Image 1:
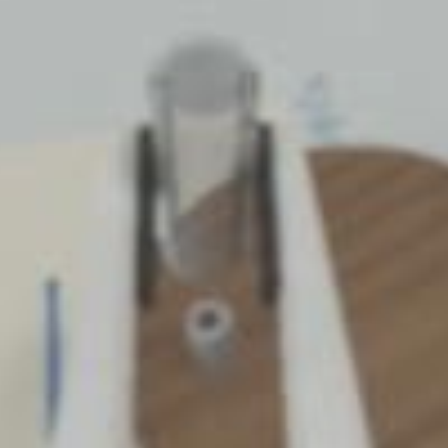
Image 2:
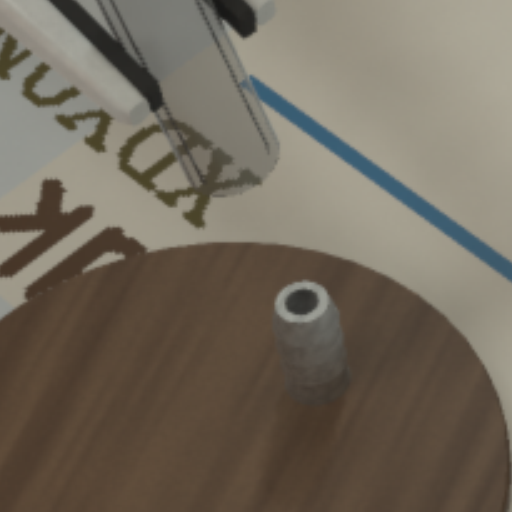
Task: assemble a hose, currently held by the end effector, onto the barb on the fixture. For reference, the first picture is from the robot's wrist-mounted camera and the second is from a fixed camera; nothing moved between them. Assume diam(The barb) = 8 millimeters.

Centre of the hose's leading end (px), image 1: (207, 248)
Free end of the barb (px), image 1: (208, 320)
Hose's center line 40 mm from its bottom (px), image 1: (204, 91)
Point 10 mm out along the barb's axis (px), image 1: (197, 291)
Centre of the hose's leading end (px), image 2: (233, 160)
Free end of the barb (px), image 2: (301, 302)
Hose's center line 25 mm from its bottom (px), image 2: (159, 11)
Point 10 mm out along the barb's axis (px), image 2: (290, 246)
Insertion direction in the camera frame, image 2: [0.05, 0.68, 0.73]
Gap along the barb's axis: 26.3 mm
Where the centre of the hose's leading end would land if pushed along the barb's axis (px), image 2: (265, 310)
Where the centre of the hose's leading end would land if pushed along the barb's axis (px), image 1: (233, 329)
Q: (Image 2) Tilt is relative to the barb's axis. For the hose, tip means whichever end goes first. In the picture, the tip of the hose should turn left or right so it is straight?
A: left
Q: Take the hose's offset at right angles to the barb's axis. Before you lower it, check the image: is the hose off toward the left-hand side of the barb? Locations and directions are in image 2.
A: Yes
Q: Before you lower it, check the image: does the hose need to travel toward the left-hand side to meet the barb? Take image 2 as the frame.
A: No
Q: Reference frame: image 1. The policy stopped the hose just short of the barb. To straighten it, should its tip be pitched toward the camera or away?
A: Its tip should be pitched toward the camera.
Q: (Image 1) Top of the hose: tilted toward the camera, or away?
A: Toward
